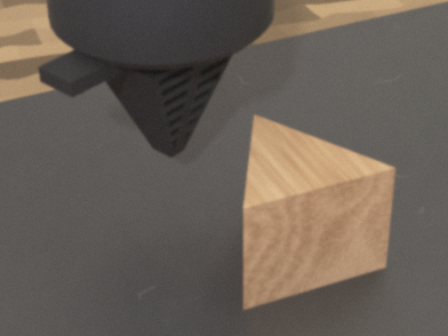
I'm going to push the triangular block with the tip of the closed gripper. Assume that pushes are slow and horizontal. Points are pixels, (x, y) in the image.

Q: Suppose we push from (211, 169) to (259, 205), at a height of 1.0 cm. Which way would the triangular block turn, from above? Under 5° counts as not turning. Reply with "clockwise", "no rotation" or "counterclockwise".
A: clockwise
